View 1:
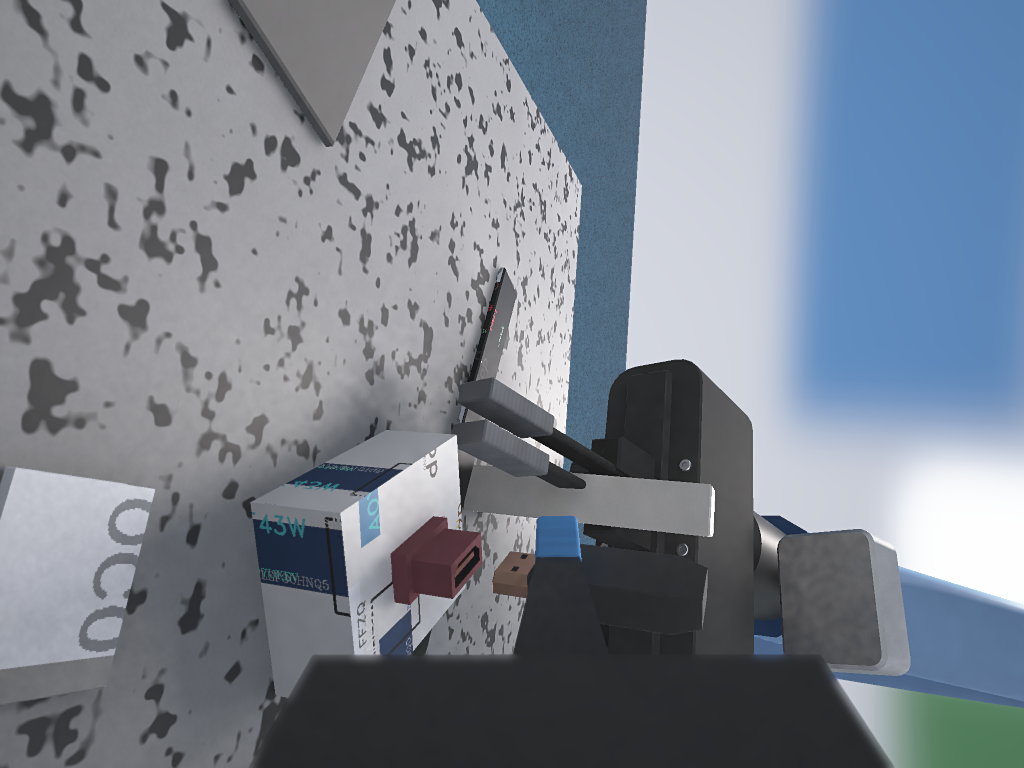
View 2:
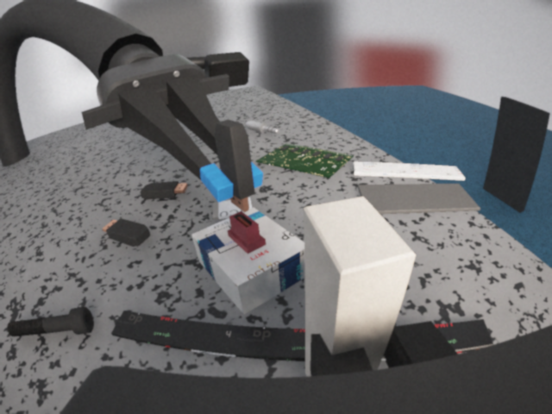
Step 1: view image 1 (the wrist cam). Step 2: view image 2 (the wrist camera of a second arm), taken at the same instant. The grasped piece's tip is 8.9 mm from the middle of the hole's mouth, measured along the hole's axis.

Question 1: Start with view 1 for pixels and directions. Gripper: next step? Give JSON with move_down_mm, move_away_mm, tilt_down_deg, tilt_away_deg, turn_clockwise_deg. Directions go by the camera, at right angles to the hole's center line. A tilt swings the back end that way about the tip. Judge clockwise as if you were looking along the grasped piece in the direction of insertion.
{"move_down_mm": 0.0, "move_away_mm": 0.0, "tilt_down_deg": 0, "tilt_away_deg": 0, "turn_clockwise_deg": 0}
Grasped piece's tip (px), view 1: [502, 569]
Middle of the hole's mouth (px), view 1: [467, 564]
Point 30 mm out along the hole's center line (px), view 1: [591, 581]
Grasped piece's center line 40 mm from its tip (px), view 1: [679, 593]
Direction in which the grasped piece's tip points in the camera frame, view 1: [-0.94, -0.04, 0.34]
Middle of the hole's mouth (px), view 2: [243, 220]
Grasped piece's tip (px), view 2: [241, 206]
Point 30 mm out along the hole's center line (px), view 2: [235, 170]
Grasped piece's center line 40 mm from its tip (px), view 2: [230, 133]
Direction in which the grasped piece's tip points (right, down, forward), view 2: [0.07, 0.85, 0.52]
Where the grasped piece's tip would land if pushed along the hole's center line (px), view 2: [243, 220]
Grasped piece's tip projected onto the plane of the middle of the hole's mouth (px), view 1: [467, 564]

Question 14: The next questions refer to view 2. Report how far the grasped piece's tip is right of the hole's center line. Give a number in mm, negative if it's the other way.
0
